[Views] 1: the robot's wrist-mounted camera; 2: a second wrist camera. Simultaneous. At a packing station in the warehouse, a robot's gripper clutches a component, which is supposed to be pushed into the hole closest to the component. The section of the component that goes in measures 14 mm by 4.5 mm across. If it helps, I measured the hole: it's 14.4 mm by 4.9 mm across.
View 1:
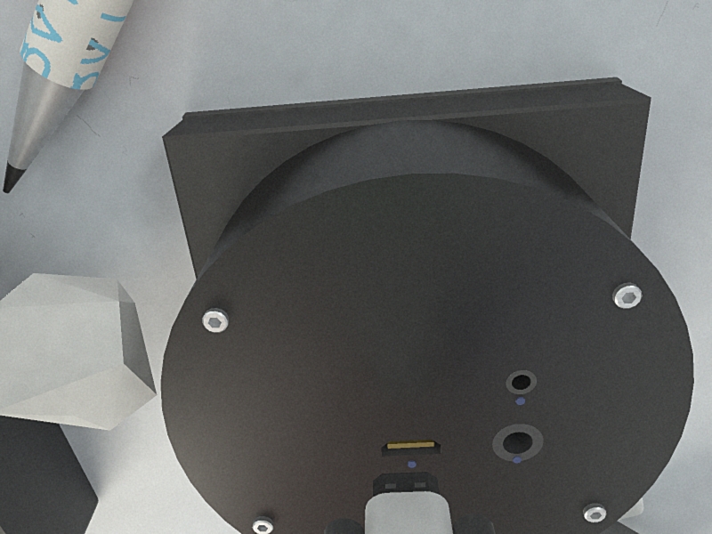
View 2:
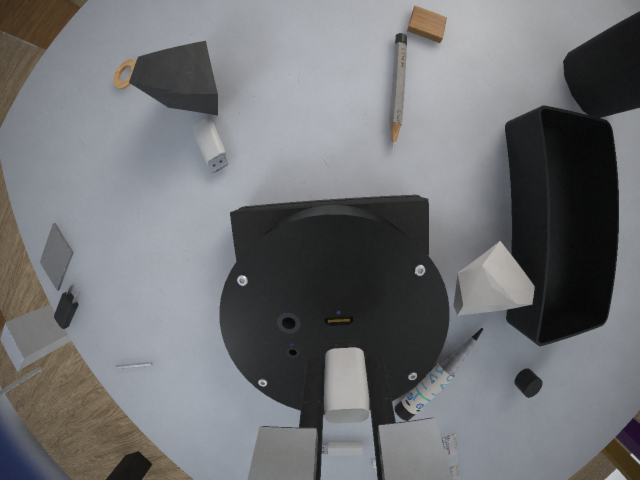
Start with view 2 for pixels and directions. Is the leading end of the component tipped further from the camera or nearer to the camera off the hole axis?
Nearer
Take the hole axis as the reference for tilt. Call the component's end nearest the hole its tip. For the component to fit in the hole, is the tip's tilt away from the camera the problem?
No
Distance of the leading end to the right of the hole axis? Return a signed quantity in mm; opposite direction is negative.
2.0
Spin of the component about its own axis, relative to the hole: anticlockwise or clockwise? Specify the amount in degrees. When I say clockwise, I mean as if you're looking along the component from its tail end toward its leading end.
0 degrees
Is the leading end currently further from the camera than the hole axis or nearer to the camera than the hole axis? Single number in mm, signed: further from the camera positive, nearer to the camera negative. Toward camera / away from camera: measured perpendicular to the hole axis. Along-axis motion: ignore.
4.1
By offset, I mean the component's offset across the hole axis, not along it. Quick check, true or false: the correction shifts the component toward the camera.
True
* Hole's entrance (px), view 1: [410, 447]
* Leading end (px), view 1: [405, 480]
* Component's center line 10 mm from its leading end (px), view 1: [407, 514]
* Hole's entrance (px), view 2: [339, 321]
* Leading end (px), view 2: [343, 342]
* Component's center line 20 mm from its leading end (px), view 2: [345, 373]
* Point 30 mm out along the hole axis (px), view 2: [339, 356]
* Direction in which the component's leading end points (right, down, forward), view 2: [0.04, -0.34, 0.94]
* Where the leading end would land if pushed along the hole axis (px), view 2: [343, 328]
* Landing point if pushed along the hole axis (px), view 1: [402, 435]
